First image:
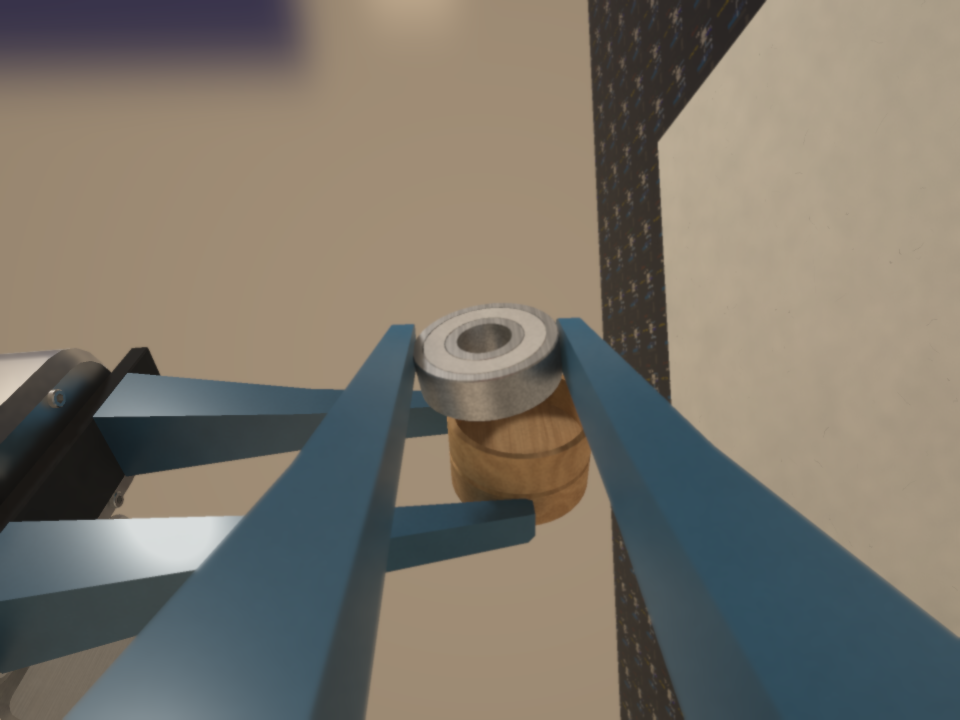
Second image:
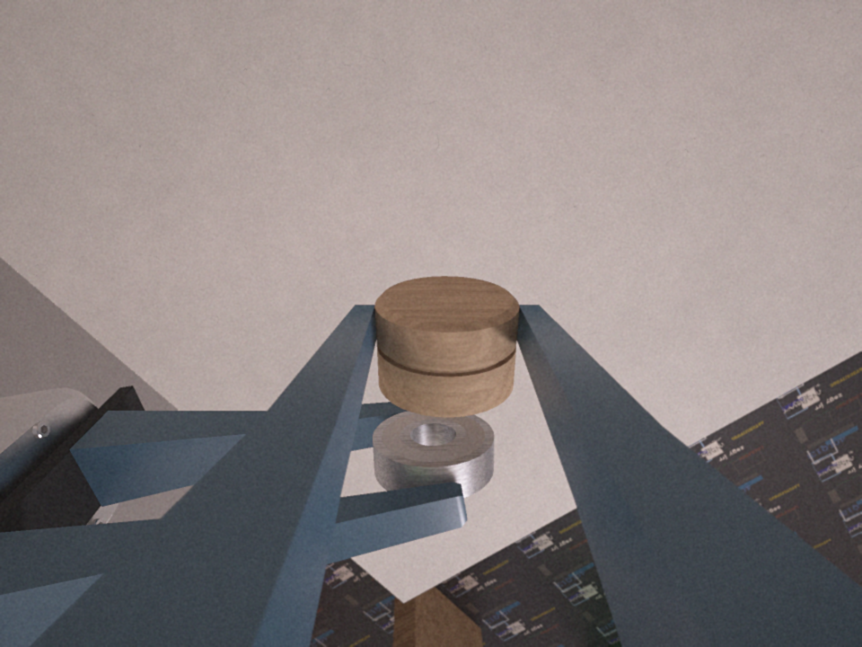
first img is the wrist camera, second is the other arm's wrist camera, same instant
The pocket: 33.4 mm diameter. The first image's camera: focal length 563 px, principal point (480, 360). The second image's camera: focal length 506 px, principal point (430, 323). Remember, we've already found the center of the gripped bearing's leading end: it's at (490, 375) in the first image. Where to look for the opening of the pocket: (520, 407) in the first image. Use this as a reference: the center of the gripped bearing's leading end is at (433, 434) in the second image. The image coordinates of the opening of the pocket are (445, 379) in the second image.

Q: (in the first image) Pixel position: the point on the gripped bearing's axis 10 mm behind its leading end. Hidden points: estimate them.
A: (484, 338)
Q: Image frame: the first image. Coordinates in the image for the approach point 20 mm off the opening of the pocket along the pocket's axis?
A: (521, 338)
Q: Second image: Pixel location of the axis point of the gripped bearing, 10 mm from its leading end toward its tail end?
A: (434, 466)
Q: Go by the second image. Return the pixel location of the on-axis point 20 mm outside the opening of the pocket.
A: (444, 439)
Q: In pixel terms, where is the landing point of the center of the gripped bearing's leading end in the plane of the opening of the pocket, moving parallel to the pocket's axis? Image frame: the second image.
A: (433, 393)
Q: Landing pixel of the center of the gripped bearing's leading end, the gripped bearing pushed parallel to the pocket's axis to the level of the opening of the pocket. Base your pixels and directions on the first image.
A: (491, 417)
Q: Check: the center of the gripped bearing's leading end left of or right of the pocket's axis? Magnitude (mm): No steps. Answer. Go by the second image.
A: Left, 3 mm
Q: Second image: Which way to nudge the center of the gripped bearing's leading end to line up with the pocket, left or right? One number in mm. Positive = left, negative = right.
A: -3
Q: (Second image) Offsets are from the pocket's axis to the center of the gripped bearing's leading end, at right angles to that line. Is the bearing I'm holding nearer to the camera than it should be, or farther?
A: It's nearer than it should be.
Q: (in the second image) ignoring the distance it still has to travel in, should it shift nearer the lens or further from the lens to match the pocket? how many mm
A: further from the lens, 7 mm
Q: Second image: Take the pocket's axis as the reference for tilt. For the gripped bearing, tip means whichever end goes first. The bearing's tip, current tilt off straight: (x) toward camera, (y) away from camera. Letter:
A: y
